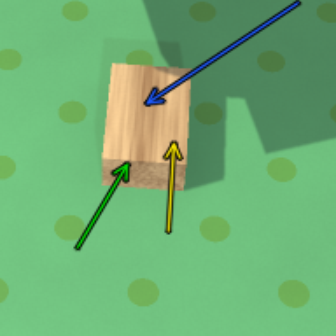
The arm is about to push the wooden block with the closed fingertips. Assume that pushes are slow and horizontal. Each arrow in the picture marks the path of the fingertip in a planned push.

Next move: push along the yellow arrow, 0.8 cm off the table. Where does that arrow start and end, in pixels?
From (168, 231) to (173, 143)

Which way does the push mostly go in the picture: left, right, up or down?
up

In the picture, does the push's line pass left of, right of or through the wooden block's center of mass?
Right of it

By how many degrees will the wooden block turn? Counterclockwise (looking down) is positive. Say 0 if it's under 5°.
18
